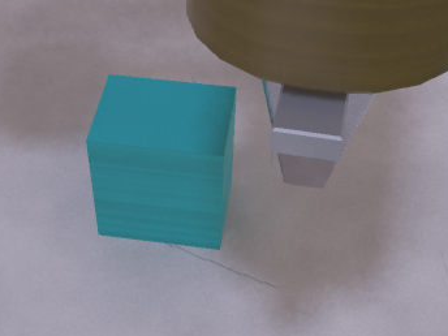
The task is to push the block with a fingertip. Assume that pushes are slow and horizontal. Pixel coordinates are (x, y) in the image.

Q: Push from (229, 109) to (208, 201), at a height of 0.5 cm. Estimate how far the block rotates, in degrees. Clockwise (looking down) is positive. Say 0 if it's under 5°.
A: 39

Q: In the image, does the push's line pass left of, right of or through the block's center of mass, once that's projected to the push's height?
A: Right of it

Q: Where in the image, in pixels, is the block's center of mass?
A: (165, 163)

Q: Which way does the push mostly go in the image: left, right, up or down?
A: down
